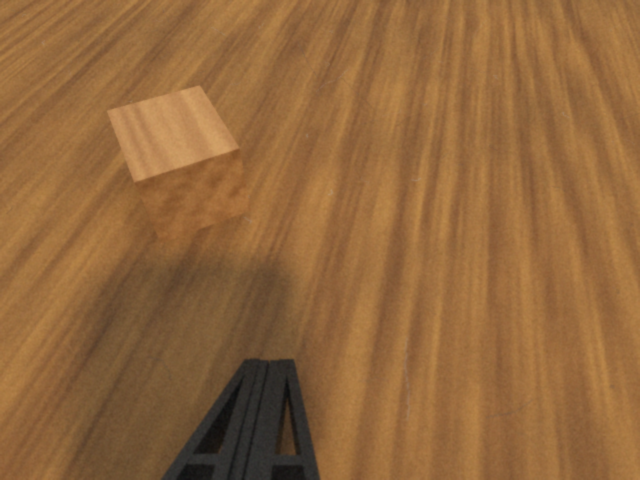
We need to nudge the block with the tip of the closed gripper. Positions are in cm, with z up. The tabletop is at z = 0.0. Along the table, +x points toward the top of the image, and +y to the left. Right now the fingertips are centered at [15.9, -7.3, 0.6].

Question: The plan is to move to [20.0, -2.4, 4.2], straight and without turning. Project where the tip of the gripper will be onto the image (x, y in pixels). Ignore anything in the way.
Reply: [0, 80]

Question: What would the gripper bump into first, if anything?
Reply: Nothing
